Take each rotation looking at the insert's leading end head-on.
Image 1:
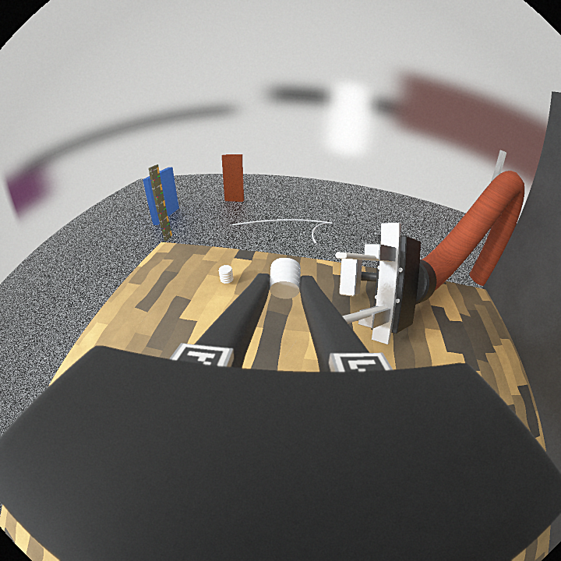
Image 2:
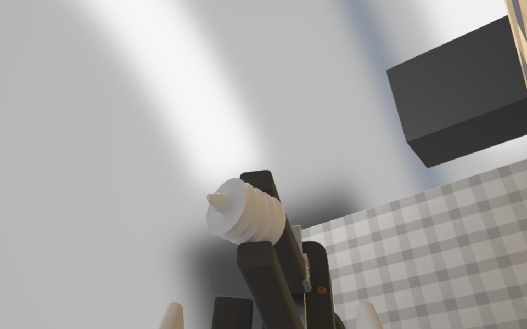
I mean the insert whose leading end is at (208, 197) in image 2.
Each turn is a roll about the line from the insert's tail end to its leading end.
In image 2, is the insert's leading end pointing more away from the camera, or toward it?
toward
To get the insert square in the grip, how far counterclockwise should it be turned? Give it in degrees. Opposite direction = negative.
-17
